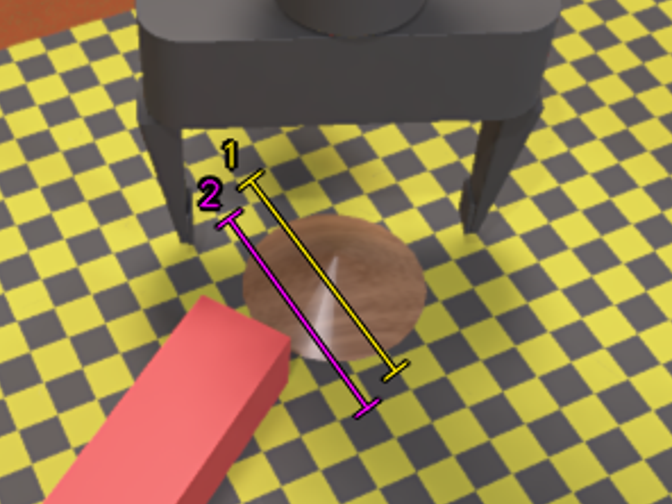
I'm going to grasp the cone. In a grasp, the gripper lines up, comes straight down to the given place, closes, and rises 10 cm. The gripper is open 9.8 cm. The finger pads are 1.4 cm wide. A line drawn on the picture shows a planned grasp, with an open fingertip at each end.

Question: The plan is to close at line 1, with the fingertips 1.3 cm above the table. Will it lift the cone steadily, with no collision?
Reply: No.
